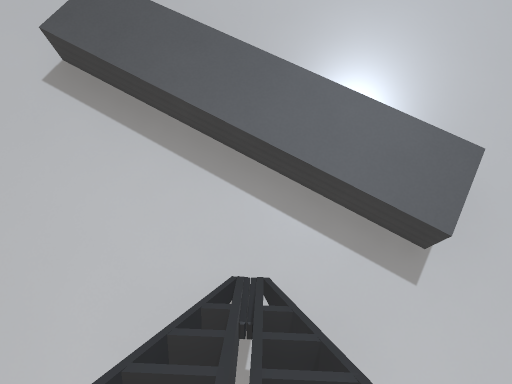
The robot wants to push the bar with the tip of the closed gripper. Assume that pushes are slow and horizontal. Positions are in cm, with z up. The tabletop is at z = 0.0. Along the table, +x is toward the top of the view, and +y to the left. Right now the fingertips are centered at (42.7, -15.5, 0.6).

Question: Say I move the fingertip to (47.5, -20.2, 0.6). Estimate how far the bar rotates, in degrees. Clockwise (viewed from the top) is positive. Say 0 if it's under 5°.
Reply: -20

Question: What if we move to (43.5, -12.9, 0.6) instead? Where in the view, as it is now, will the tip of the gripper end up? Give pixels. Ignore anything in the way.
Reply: (158, 256)
